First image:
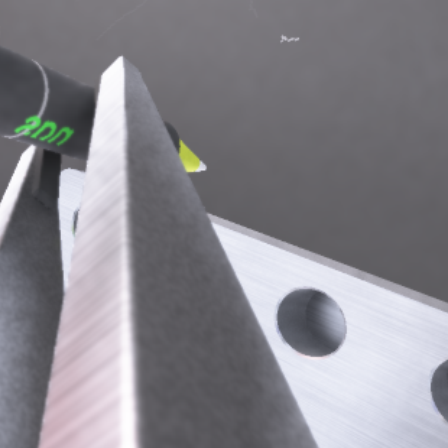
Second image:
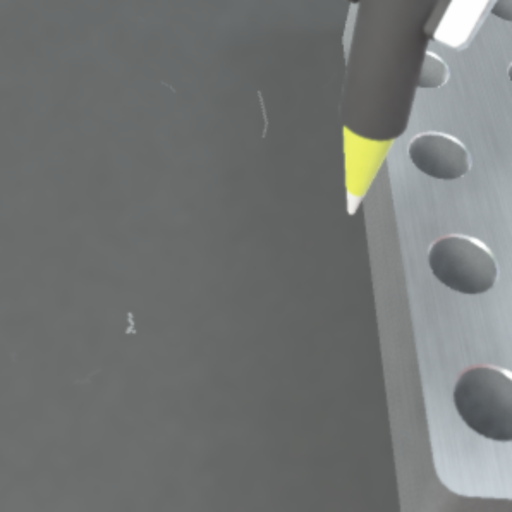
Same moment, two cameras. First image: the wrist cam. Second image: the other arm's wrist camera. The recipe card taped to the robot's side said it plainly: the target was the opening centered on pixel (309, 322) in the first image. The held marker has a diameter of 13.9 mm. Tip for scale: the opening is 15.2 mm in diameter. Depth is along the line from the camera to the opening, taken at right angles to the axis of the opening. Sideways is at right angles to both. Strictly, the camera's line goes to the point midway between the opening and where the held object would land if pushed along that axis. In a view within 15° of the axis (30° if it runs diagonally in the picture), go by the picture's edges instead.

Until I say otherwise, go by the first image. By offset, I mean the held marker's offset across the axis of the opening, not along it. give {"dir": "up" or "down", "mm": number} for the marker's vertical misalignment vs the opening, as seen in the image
{"dir": "up", "mm": 33.3}
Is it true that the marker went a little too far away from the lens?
Yes
